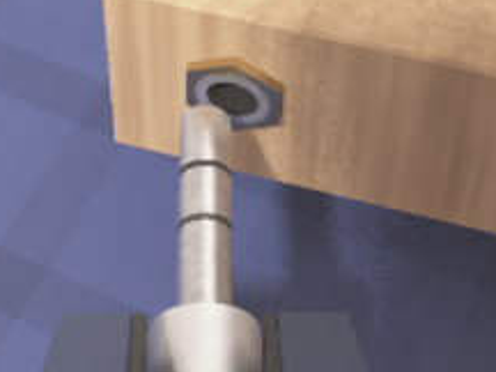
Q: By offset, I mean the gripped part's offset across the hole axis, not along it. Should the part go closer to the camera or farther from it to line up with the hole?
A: Closer
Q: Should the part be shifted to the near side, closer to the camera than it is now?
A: Yes
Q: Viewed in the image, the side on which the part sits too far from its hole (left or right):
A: Left
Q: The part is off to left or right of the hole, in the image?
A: Left
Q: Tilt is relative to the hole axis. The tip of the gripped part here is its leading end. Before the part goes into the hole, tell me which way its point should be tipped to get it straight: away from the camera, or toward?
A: Toward
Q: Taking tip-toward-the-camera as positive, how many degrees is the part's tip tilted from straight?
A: -5 degrees
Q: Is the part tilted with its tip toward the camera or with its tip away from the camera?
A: It's tilted 5° with its tip away from the camera.
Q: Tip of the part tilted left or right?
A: Left
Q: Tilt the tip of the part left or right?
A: Right
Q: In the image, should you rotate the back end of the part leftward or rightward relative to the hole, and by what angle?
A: Leftward, 15°
